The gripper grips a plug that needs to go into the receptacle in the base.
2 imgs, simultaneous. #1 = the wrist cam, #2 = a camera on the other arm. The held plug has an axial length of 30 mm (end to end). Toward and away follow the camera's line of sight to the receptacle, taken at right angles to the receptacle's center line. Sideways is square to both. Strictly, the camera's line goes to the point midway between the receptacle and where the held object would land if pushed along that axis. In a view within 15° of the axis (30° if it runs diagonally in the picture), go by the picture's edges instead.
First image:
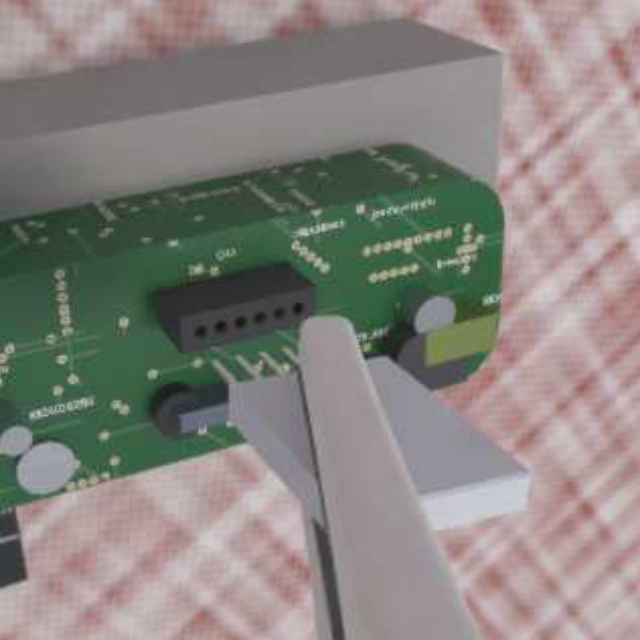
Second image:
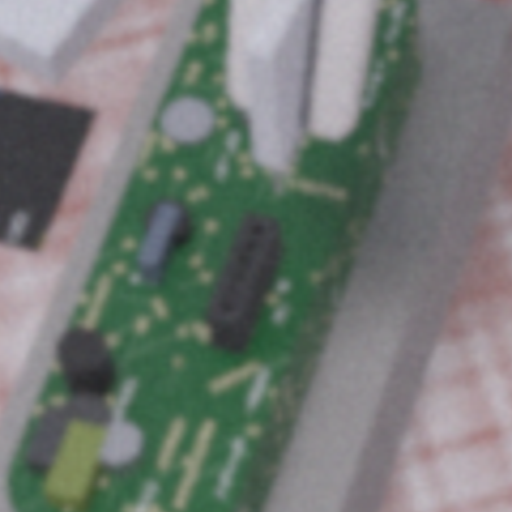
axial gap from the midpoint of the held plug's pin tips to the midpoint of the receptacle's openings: 2.09 cm
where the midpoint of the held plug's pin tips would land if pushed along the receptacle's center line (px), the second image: (308, 242)
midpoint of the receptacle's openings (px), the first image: (250, 320)
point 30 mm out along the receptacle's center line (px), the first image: (375, 448)
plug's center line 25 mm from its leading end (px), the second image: (287, 26)
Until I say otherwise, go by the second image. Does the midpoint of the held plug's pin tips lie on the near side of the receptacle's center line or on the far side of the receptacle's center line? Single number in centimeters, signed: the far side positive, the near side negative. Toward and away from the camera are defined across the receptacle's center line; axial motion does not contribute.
0.23
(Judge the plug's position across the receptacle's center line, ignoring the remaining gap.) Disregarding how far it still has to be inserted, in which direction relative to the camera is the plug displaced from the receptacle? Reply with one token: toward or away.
away
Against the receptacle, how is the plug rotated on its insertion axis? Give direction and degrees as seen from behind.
Clockwise 5°
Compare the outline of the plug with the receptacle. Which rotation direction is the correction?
Counterclockwise
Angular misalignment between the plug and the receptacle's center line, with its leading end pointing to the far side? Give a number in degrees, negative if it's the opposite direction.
1
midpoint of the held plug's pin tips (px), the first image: (274, 353)
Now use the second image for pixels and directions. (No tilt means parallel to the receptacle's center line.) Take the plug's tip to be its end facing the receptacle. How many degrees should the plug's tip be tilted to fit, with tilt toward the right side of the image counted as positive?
2°
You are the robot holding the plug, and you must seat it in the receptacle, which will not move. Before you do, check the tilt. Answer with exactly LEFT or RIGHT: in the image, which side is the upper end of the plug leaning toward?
RIGHT
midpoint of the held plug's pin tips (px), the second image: (296, 151)
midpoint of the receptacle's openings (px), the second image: (241, 267)
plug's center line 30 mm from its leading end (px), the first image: (439, 511)
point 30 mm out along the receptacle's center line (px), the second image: (216, 134)
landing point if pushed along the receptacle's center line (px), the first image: (197, 273)
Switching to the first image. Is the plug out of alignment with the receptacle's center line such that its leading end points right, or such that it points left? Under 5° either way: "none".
none
